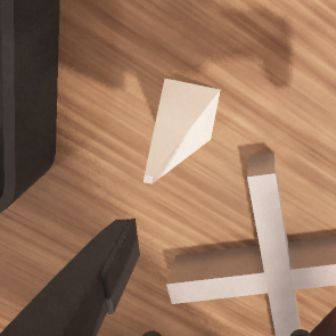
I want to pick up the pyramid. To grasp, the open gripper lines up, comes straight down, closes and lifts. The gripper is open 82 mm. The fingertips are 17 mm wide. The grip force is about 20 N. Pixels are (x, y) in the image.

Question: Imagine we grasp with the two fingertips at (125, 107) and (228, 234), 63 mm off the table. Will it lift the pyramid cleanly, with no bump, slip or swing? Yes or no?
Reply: Yes
